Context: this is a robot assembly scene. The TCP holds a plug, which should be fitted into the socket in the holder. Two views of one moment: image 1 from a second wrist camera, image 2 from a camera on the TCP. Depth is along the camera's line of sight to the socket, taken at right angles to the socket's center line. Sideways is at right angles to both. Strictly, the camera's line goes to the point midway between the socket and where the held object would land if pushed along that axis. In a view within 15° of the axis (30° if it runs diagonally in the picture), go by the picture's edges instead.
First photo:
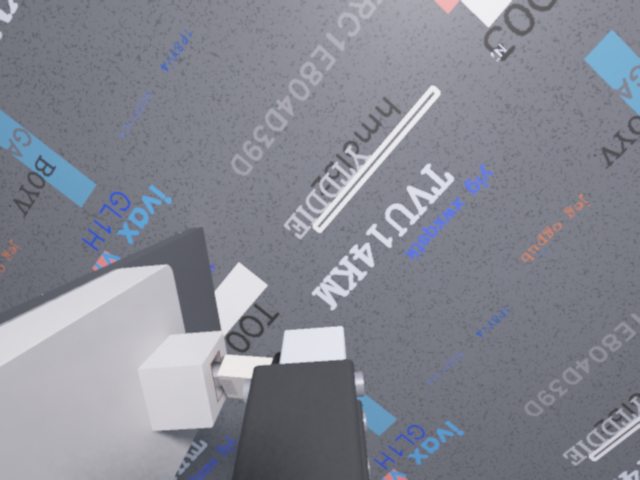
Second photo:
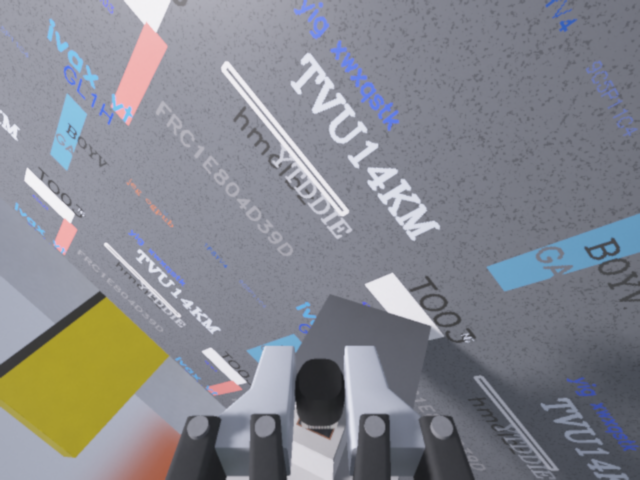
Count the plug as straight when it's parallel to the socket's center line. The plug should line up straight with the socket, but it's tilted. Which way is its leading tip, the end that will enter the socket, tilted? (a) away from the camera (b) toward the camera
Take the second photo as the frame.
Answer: a
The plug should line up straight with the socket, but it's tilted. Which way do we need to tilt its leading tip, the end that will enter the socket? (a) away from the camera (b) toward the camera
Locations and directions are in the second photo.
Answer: b
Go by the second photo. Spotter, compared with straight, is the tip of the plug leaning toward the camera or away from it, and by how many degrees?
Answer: Away from the camera, 9°
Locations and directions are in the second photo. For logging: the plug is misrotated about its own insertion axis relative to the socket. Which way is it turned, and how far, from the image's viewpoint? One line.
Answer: counterclockwise 24 degrees
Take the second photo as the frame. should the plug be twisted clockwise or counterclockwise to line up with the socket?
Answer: clockwise
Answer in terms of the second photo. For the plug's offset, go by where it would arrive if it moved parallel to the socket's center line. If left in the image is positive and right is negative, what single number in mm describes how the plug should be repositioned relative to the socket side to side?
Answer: +1 mm
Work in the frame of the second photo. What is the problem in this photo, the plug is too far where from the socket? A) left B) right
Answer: B
